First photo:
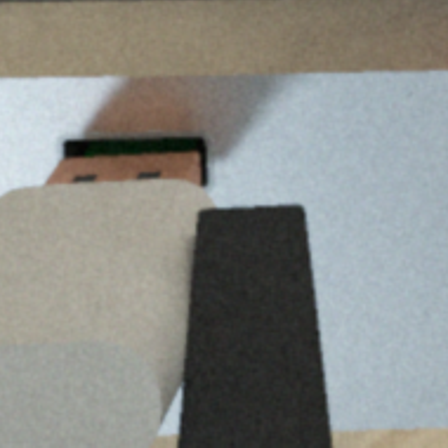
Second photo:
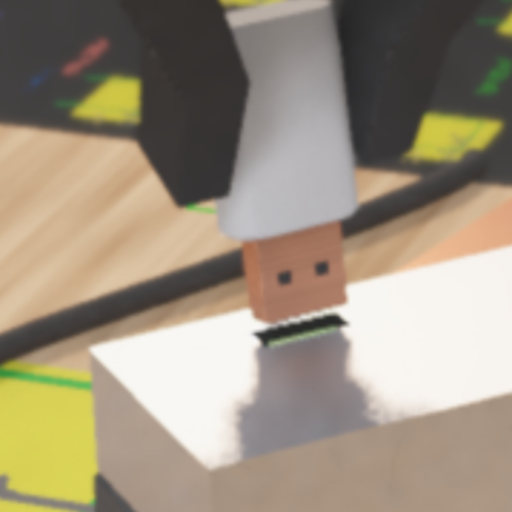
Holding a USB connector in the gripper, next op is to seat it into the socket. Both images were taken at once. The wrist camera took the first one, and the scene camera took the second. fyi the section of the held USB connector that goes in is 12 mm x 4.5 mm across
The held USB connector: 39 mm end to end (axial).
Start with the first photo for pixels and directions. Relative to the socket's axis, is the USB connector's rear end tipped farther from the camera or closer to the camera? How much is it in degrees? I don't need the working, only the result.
Closer, 9°
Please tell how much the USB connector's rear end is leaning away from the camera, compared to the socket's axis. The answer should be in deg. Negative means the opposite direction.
-9
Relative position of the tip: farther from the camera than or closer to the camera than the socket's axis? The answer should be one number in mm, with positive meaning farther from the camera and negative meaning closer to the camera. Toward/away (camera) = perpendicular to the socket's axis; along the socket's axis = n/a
+0.2
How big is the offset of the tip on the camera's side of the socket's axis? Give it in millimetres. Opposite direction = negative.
-0.2
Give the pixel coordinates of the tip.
(130, 180)
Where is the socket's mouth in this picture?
(135, 163)
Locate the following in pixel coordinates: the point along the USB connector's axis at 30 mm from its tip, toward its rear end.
(49, 337)
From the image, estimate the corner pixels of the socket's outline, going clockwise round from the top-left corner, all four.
(61, 138), (206, 136), (209, 187), (66, 190)
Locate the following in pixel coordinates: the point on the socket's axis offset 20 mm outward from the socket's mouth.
(93, 295)
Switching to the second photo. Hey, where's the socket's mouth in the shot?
(300, 329)
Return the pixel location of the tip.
(300, 312)
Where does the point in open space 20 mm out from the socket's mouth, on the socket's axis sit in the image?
(294, 185)
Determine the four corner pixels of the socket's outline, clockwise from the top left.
(247, 332), (336, 310), (353, 325), (264, 347)
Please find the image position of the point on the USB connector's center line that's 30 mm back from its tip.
(272, 84)
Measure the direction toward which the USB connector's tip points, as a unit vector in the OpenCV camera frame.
[0.11, 0.97, 0.22]
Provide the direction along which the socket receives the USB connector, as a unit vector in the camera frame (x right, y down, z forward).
[0.03, 0.93, 0.37]
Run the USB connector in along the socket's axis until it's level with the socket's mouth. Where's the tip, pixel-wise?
(301, 329)
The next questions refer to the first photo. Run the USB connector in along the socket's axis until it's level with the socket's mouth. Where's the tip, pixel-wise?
(135, 165)
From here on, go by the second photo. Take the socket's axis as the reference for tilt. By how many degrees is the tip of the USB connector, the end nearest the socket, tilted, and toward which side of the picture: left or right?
4° to the right
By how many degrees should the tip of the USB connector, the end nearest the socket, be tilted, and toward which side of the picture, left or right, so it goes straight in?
4° to the left
